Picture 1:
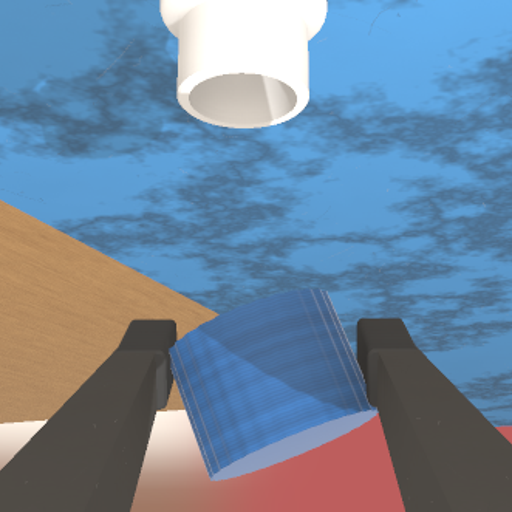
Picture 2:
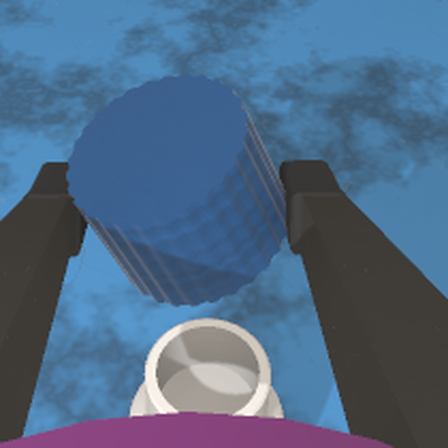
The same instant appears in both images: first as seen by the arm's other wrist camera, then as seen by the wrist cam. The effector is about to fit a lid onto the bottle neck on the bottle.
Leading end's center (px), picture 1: [248, 327]
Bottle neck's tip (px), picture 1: [243, 100]
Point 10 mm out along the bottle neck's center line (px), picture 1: [242, 143]
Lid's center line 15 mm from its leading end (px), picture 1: [277, 400]
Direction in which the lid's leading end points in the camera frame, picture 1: [-0.36, -0.87, 0.33]
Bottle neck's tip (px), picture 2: [207, 371]
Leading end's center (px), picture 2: [204, 227]
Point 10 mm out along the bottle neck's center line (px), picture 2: [208, 345]
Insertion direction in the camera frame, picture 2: [-0.01, 0.75, 0.66]
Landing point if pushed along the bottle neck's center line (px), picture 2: [201, 370]
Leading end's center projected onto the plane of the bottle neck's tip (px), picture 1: [249, 100]
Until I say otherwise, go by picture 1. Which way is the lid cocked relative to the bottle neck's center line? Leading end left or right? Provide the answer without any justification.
Left
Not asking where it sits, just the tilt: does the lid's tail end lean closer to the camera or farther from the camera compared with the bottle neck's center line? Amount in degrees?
1.5 degrees closer
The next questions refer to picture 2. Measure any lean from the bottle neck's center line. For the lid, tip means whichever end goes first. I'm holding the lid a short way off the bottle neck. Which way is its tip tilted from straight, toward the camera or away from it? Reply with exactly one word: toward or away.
away
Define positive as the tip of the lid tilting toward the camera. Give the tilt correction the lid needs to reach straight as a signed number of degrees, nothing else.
1.8
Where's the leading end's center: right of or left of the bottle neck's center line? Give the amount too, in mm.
1.4 mm left
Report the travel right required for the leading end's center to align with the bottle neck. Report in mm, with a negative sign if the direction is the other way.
1.4
